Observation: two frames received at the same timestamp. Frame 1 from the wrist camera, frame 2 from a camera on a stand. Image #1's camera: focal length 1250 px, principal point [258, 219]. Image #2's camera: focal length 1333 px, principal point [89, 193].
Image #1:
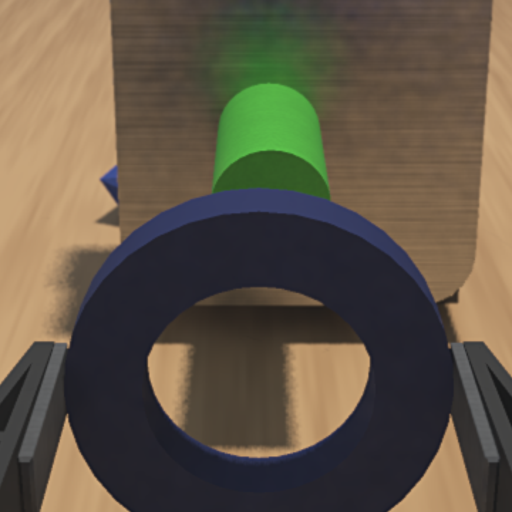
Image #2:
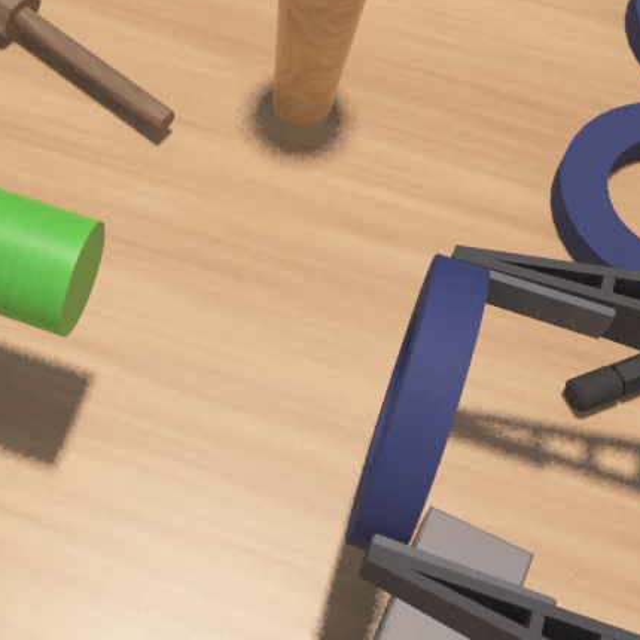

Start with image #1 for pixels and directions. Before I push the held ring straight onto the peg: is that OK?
Yes. It's lined up and straight, so guide it straight on.
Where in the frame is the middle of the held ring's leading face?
[258, 361]
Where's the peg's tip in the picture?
[270, 207]
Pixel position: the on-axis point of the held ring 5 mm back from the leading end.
[258, 378]
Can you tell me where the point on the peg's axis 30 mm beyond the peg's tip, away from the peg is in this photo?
[272, 272]
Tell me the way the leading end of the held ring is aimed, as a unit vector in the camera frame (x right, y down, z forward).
[0.00, -0.36, 0.93]
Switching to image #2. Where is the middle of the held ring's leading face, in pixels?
[390, 396]
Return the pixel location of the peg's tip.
[83, 279]
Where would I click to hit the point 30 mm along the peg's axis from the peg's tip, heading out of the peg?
[236, 330]
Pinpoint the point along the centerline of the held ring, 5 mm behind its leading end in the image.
[417, 406]
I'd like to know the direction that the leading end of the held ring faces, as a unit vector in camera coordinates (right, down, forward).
[-0.93, -0.30, 0.21]
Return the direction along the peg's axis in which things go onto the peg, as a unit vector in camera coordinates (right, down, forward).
[-0.93, -0.30, 0.21]
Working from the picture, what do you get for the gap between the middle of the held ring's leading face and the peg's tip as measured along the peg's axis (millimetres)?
59.3 mm
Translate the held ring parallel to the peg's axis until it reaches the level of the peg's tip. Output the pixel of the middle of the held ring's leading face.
[79, 292]
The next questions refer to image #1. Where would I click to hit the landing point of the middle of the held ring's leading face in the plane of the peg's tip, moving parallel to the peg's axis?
[258, 213]
